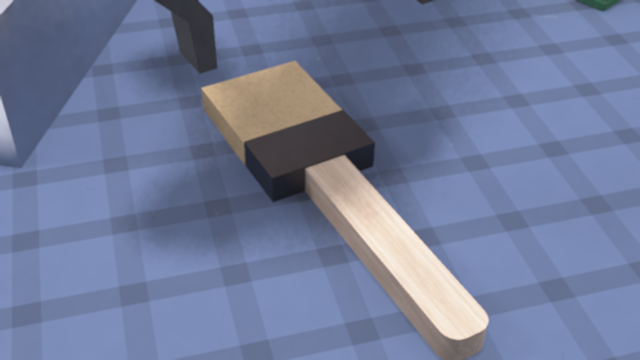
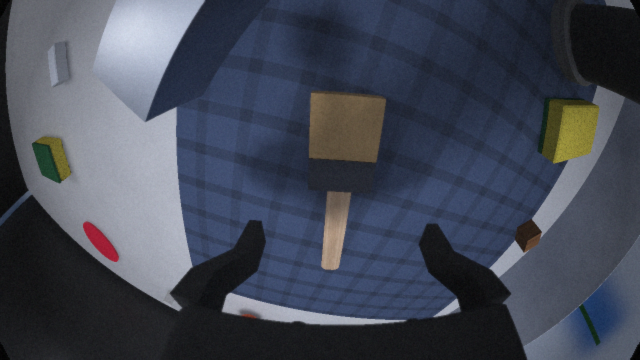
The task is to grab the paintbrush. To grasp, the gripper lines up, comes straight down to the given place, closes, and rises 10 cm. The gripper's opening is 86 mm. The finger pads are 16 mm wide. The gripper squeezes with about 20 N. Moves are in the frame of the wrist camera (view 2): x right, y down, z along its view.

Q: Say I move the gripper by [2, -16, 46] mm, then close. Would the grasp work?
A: No

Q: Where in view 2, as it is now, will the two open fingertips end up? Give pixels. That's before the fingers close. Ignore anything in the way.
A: [281, 196] and [399, 199]

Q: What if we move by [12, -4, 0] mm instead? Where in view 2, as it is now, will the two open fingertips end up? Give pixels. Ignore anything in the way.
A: [285, 225] and [440, 226]

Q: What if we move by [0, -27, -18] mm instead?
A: [253, 181] and [440, 186]

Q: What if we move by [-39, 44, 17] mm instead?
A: [220, 284] and [347, 296]

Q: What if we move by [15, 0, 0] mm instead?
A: [292, 232] and [445, 232]

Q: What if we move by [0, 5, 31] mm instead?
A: [275, 228] and [402, 230]

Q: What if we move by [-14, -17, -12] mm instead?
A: [229, 201] and [408, 207]
